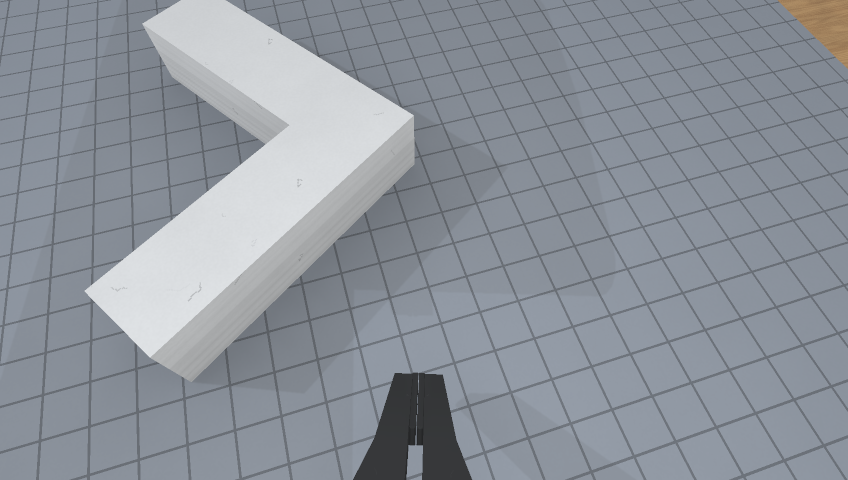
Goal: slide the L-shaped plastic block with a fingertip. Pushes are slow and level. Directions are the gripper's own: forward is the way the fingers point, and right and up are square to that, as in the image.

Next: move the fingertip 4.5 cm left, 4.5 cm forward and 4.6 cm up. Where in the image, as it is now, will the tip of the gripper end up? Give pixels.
(284, 174)

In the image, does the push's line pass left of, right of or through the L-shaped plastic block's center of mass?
Through it

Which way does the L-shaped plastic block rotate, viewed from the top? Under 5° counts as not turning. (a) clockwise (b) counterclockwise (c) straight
c
